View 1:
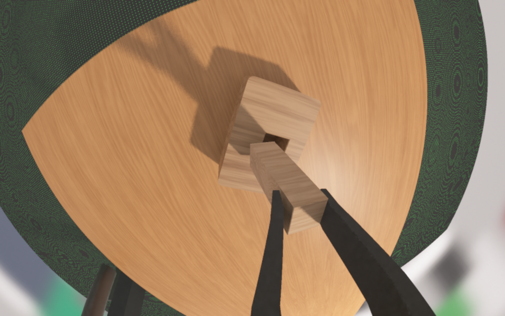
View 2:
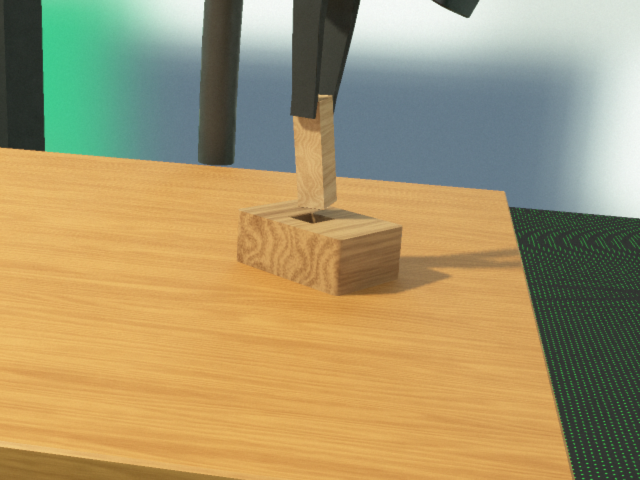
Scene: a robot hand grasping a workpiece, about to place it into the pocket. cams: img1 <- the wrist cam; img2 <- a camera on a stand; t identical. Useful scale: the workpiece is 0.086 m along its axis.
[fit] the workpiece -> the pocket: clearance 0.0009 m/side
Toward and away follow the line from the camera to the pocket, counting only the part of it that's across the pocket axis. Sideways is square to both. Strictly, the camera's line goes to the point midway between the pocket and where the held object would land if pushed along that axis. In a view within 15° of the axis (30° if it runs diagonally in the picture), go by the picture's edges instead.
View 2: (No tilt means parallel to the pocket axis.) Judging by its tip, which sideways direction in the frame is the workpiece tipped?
Right

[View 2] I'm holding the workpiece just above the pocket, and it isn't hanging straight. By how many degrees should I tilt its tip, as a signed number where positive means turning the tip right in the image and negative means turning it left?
-6°

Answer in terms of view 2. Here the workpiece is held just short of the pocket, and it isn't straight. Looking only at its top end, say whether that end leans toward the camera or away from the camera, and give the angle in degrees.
Toward the camera, 7°

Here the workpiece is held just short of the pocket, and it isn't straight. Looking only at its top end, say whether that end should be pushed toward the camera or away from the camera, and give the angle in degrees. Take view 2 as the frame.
Away from the camera, 7°

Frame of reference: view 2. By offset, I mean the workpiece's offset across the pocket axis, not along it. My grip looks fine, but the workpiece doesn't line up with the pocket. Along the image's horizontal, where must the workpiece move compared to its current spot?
To the left of it.

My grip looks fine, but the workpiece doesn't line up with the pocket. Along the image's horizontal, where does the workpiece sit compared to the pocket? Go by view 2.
To the right of it.

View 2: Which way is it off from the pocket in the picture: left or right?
Right

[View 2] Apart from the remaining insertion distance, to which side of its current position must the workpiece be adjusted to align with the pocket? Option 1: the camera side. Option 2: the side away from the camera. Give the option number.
1

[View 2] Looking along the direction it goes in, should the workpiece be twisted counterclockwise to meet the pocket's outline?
No.
